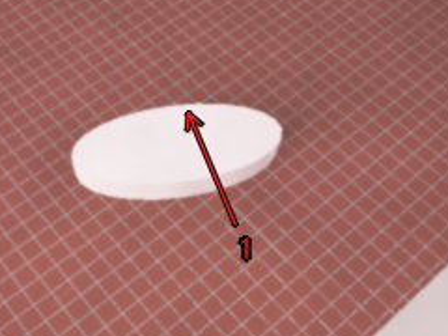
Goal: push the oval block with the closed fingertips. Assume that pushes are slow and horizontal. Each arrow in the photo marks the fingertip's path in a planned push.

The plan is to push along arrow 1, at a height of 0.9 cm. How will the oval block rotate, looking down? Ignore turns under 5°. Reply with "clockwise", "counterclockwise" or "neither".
counterclockwise

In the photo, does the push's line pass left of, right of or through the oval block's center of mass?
Right of it

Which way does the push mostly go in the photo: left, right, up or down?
up

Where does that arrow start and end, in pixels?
From (235, 224) to (188, 113)
